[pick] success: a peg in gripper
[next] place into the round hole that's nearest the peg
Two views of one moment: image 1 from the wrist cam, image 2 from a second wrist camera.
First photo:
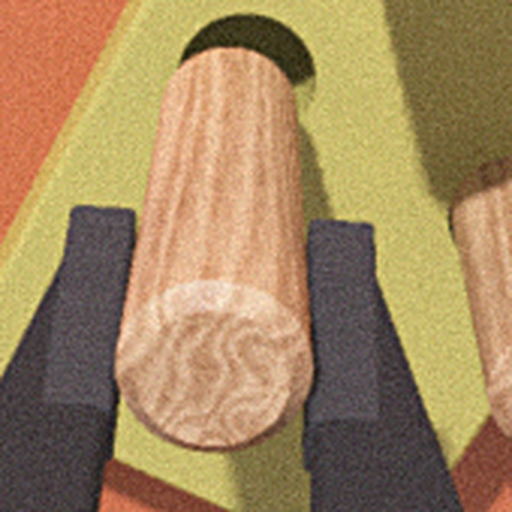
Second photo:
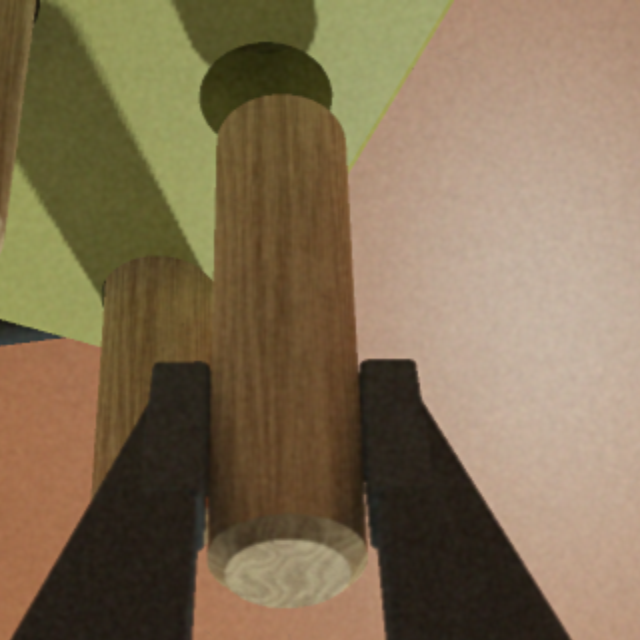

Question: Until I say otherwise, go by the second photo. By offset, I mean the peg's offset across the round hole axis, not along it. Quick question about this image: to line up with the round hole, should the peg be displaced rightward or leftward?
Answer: It should be displaced leftward.
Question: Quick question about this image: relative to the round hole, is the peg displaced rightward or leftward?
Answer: It's displaced rightward.
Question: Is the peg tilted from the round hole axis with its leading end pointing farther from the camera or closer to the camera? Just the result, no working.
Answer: closer
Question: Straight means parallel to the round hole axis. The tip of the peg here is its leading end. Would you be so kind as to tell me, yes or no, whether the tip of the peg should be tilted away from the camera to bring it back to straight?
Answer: Yes
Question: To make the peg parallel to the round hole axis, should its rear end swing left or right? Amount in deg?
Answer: right, 1°
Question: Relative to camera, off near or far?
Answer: Near
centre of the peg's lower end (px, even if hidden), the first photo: (229, 108)
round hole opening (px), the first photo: (246, 79)
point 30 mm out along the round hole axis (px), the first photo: (239, 168)
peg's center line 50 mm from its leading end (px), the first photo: (219, 272)
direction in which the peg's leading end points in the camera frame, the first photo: [-0.01, -0.39, 0.92]
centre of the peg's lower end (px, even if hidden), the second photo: (281, 136)
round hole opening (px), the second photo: (265, 98)
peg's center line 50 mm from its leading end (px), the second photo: (285, 417)
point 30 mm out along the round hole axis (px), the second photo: (270, 241)
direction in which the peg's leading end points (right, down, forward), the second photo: [-0.02, -0.80, 0.59]
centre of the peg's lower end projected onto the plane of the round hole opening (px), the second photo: (279, 94)
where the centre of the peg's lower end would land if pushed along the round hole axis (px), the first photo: (232, 83)
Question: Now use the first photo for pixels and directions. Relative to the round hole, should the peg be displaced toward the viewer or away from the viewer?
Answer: Toward the viewer
